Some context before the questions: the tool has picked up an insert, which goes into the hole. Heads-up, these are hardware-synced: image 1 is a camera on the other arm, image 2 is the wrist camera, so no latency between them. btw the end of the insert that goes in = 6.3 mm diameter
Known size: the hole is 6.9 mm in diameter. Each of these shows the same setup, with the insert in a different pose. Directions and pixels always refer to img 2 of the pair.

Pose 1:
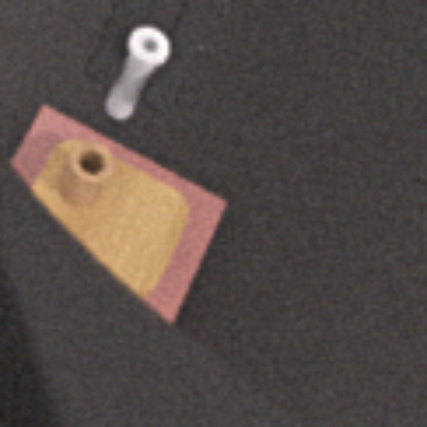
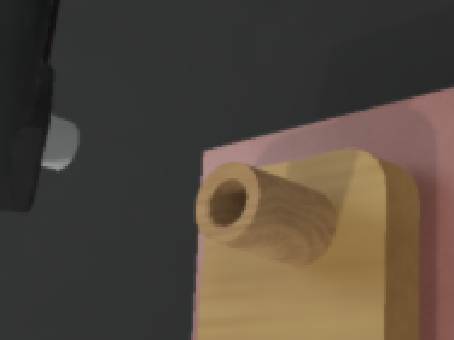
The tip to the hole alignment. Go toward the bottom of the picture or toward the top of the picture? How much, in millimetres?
0.0 mm
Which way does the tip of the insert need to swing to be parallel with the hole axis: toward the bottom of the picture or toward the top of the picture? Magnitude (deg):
0.0 degrees
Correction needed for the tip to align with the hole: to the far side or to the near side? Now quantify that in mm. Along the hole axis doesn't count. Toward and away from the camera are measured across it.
0.3 mm to the near side
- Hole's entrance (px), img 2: (226, 201)
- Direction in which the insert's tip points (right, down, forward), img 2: [0.82, 0.23, 0.52]

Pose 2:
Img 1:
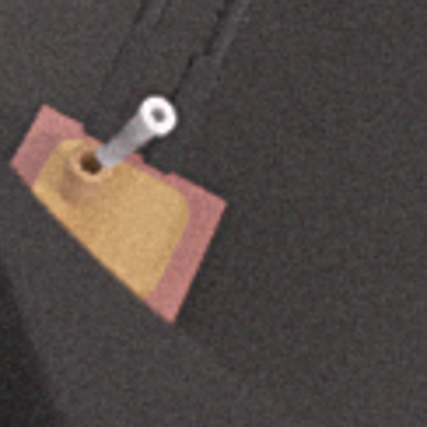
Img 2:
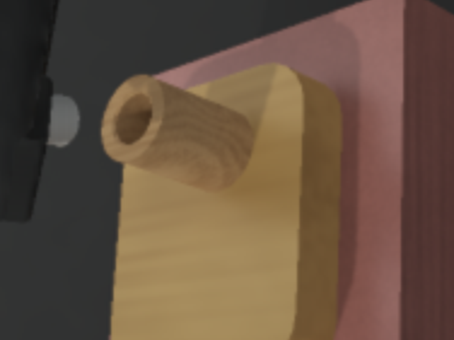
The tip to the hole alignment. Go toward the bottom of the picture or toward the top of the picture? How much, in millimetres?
3.3 mm up
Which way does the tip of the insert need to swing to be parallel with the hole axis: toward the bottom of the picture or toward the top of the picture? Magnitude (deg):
11.2 degrees down
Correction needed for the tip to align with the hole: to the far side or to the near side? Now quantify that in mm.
0.5 mm to the near side
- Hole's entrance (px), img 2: (131, 118)
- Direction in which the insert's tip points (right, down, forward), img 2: [0.82, 0.02, 0.57]

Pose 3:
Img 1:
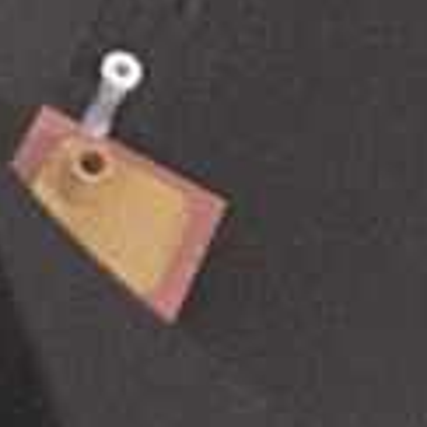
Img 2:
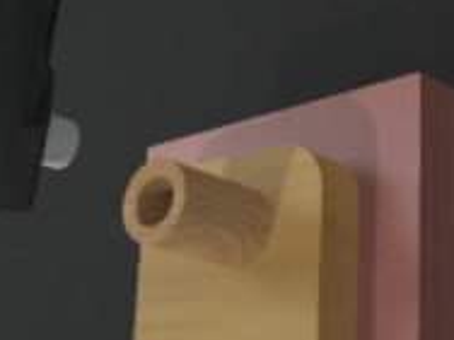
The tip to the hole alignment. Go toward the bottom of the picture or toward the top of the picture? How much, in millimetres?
3.2 mm down
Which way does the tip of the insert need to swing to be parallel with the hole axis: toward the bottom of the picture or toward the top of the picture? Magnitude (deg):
0.3 degrees down
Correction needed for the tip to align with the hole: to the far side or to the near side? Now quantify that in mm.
1.0 mm to the near side
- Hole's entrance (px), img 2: (153, 200)
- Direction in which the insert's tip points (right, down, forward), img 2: [0.83, 0.22, 0.51]

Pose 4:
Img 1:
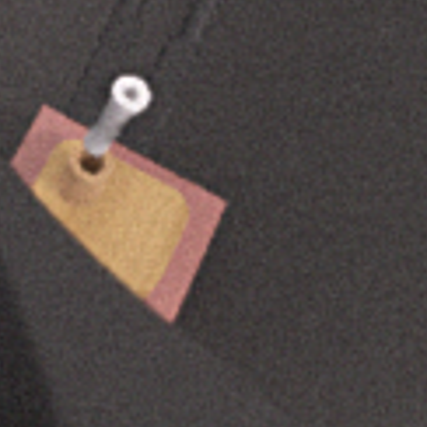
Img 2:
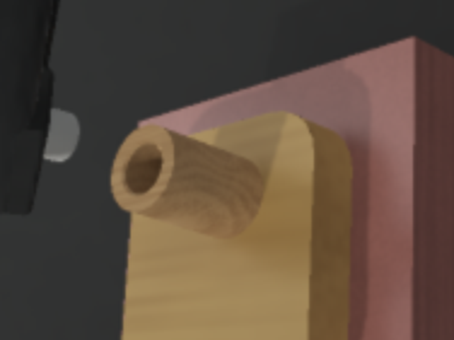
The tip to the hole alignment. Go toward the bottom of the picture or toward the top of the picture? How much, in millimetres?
0.5 mm down
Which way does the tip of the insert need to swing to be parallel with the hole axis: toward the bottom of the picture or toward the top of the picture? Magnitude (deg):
4.2 degrees down
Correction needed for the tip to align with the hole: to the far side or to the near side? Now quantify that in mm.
2.1 mm to the near side
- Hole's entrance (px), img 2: (141, 167)
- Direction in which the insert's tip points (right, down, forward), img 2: [0.83, 0.15, 0.54]

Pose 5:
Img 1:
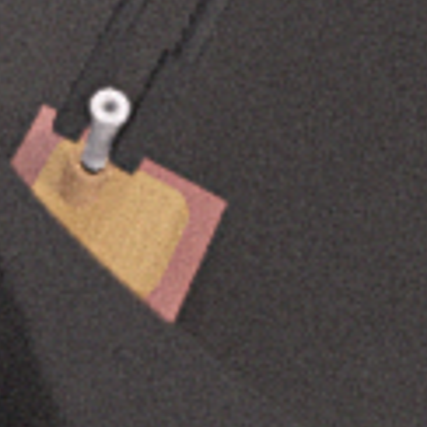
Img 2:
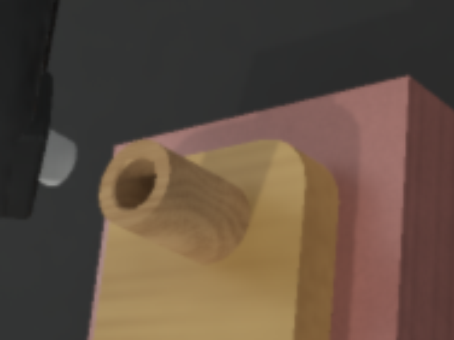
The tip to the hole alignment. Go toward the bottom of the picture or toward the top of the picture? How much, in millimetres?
2.0 mm up
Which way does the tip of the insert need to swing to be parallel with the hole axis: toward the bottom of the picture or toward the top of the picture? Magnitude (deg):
2.0 degrees up
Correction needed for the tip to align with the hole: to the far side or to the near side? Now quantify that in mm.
3.5 mm to the near side
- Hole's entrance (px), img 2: (133, 182)
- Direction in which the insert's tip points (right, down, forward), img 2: [0.78, 0.38, 0.50]
